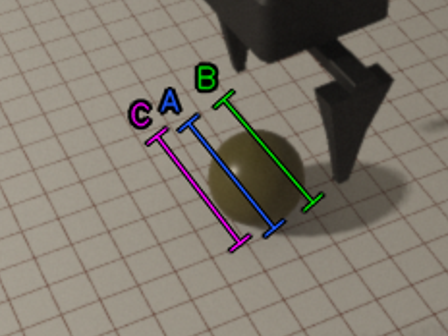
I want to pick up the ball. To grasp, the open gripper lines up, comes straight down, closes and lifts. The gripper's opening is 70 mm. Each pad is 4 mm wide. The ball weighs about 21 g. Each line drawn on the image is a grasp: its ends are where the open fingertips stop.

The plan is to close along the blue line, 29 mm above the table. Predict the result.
It slips out of the fingers as they lift.
